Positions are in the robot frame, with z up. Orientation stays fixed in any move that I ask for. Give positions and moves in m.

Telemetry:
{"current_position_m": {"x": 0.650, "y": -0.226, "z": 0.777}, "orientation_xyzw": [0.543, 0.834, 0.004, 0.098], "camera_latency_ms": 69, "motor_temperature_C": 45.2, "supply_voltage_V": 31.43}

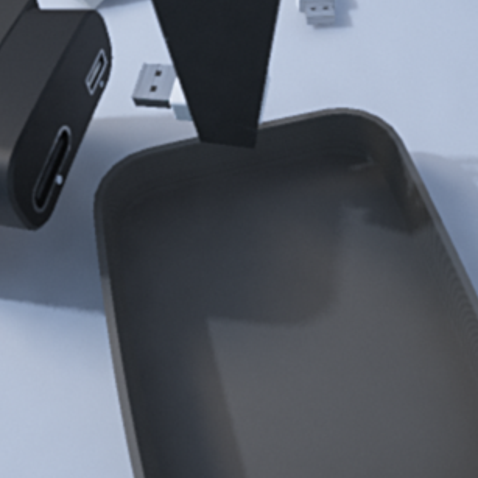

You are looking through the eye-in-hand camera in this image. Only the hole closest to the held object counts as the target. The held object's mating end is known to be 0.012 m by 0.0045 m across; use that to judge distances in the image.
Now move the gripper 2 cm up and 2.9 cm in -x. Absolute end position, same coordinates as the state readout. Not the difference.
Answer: {"x": 0.621, "y": -0.226, "z": 0.797}
